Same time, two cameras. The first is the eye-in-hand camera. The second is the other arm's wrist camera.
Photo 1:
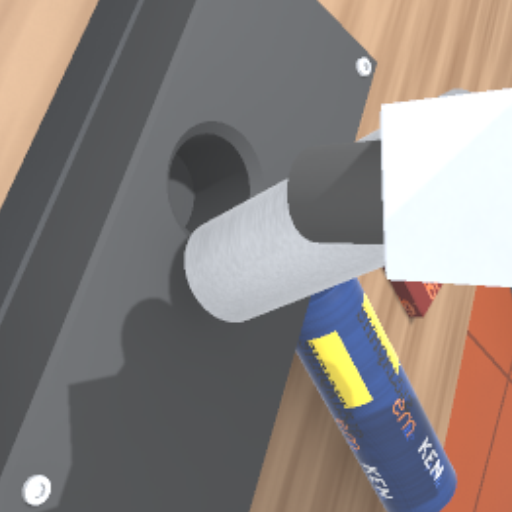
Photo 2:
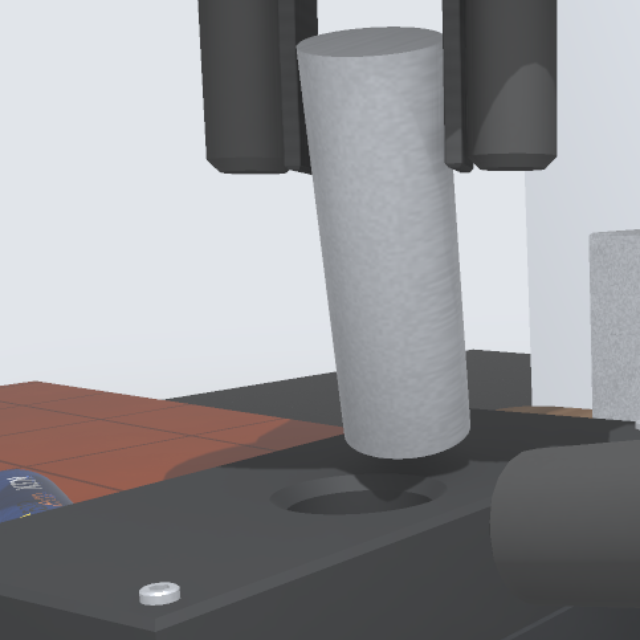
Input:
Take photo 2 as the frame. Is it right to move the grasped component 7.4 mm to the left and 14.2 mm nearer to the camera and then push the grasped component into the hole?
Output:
Not yet. Tilt the grasped component's back end 2 deg to the right and 16 deg further from the camera, pivoting on its tip. Then make that move, and slide it straight in.
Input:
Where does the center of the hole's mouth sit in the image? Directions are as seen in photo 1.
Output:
(218, 186)
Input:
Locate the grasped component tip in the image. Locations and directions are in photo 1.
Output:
(227, 270)
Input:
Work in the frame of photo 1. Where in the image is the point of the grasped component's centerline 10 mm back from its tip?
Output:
(264, 253)
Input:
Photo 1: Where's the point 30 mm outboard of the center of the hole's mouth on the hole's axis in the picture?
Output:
(344, 171)
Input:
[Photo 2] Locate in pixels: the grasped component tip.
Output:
(407, 428)
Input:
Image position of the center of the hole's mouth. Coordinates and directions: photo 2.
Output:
(359, 492)
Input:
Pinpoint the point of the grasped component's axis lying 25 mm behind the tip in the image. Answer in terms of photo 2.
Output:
(391, 265)
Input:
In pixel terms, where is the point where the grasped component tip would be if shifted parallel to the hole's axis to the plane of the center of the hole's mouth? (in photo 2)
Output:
(409, 468)
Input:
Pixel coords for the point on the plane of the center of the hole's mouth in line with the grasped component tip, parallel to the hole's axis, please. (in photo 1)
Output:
(205, 271)
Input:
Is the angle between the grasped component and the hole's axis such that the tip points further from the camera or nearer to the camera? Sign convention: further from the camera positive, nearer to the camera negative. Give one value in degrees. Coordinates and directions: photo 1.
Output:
+1
